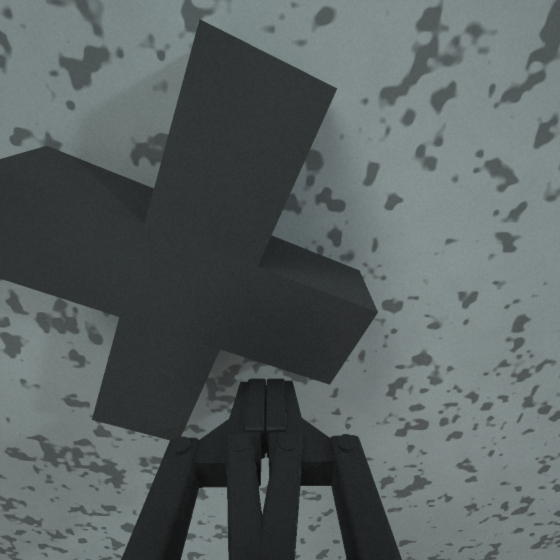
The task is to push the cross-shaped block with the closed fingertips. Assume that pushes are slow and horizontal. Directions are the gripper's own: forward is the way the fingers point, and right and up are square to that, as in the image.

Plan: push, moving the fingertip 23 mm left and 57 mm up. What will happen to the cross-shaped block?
It slides along with almost no turn.
